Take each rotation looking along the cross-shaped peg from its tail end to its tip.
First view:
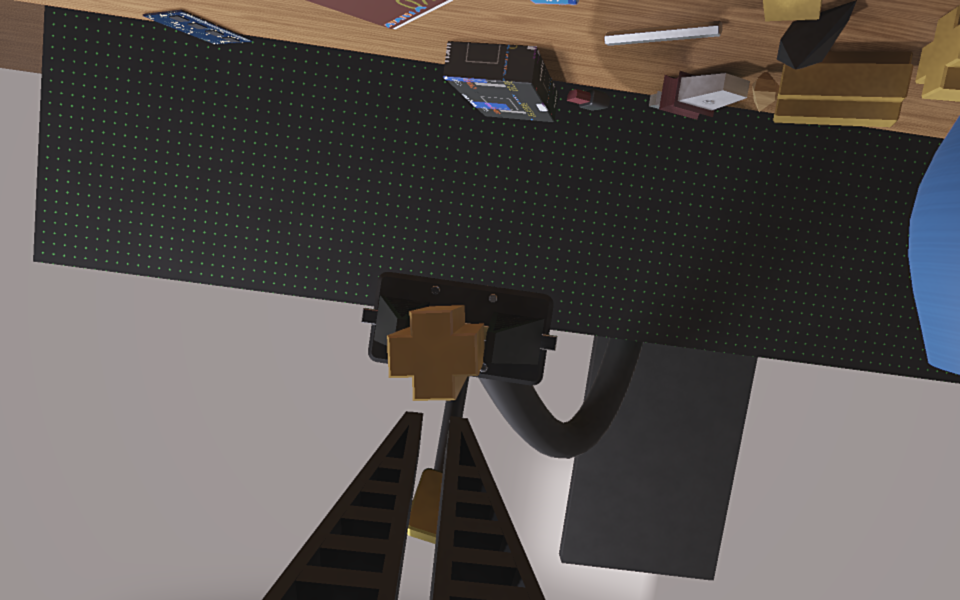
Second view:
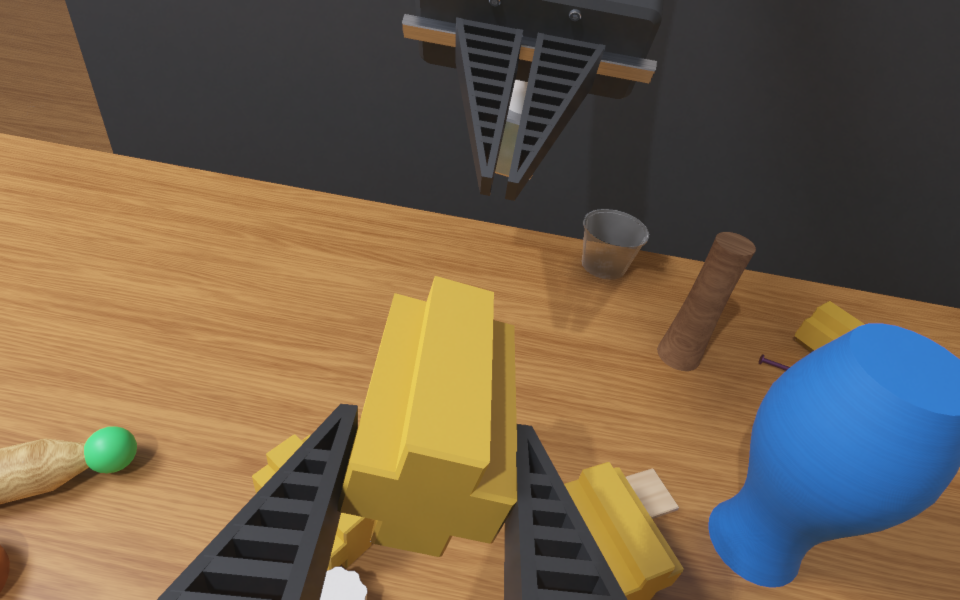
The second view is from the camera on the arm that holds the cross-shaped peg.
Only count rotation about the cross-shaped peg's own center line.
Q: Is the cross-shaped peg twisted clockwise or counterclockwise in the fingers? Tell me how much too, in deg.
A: clockwise, 10°
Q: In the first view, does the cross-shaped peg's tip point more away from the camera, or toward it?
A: toward
